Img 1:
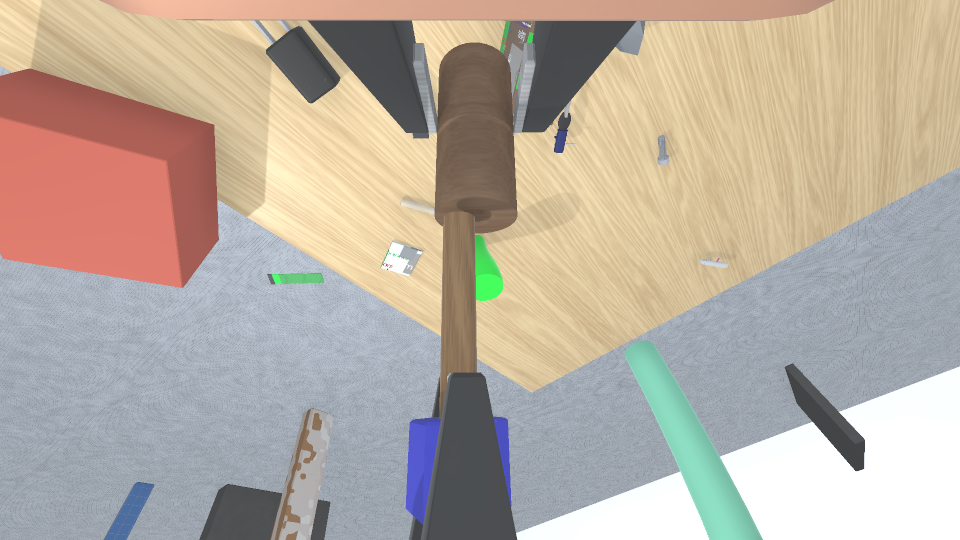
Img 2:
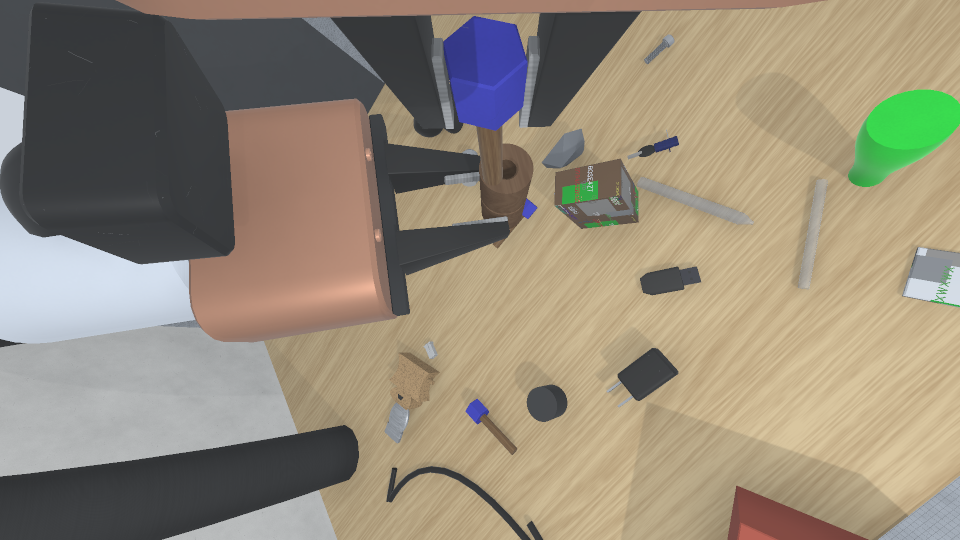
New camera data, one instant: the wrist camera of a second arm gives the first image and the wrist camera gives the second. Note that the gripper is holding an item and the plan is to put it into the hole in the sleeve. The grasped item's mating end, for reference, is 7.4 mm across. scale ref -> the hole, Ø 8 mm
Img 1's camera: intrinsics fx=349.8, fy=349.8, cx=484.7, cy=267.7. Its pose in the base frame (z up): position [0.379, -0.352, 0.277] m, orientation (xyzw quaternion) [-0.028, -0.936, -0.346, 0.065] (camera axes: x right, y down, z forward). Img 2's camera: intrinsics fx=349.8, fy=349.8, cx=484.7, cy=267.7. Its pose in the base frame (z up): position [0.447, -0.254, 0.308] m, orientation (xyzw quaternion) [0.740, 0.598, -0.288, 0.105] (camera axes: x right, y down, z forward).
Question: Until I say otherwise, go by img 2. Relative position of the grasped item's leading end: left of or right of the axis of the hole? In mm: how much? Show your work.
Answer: Leading end at (492, 176), hole at (506, 168)
Gap along the axis ≈ 3.2 mm
Pushed straight in, it lands at (492, 180)
Its miss has a component of 12.6 px left
Scale that way ≈ 2.62 px/mm
Offset = 12.6 / 2.62 = 4.8 mm
So: 4.8 mm left

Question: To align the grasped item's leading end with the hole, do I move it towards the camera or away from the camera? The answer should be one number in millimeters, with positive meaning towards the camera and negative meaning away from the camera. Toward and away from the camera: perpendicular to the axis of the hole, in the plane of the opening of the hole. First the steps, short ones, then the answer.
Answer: Img 2: leading end at (492, 176), hole at (506, 168)
Img 1: leading end at (459, 219), hole at (476, 217)
Let g be the gap along the axis, d the offset away from img 2's camera, and s the offset to the right in img 2
s ≈ -4.8 mm
In img 2 it looks -3.3 mm out along the axis: 0.46 g + 0.89 d + 0.03 s = -3.3
In img 1 it looks 0.3 mm out along the axis: 0.9 g + 0.1 d + 0.42 s = 0.3
Solving: g = 3.1 mm, d = -5.2 mm
So: -5.2

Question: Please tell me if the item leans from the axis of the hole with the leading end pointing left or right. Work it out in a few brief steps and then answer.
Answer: Leading end at (492, 176)
50 mm back along its center line: (485, 78)
If it were straight, that would be at (495, 78)
The difference has a component of 9.2 px left
At about 4.32 px/mm, that's 9.2 / 4.32 = 2.1 mm
Its rear end leans asin(2.1 / 50) = 2° that way, so its leading end points right
So: right

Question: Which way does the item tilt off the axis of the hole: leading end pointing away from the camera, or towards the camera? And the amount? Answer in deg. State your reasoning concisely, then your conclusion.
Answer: If it were straight, the item would be seen about 26° from end-on
It's seen about 26° from end-on
Its rear end leans 26 - 26 = 0°
So: 0 deg

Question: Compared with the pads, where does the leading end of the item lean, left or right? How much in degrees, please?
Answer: 2 deg right
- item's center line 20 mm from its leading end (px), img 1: (458, 302)
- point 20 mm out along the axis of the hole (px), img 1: (476, 294)
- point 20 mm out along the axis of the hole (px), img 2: (509, 139)
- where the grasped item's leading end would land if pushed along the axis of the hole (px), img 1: (459, 206)

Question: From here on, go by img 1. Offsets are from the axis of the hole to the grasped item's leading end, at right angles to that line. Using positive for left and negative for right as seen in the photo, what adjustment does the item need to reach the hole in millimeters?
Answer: -4.1 mm

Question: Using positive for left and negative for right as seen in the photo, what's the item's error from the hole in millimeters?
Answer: +4.1 mm

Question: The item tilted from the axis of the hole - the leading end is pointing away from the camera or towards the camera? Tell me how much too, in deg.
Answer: 2 deg away

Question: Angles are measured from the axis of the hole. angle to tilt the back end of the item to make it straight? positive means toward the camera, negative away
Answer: -2°
